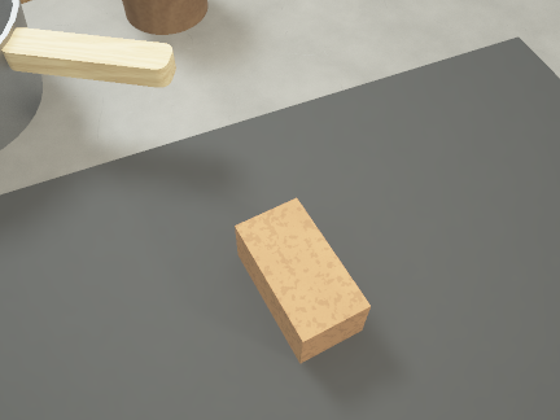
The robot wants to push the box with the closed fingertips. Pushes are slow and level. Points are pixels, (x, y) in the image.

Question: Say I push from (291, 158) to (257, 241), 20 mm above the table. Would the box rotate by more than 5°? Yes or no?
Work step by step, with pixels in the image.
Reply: In the image, it goes mostly down.
The center of mass is at (298, 278).
The push's line passes left of the center of mass.
Pushing down, left of the center of mass, turns it counterclockwise.
Answer: Yes
